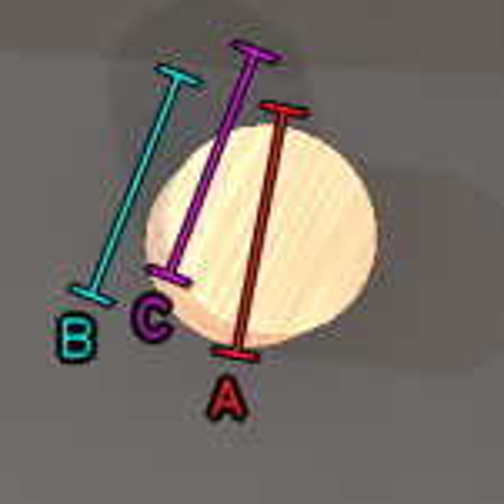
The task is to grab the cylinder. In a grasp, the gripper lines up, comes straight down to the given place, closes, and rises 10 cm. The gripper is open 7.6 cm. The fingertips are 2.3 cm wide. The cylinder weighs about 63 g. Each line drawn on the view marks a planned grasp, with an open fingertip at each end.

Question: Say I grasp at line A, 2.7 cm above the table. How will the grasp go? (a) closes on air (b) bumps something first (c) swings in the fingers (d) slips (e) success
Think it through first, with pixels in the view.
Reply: Open fingertips: (235, 354) and (283, 109)
Way in: clear.
The fingers overlap it by 0.7 cm from their tips.
Width at the pads: 6.1 cm
Once gripped, the pads press on it head-on.
Weight: about 63 g
Center of mass: (257, 238), 0.2 cm horizontally from the middle of where it's gripped
The pads can hold that.
Answer: e
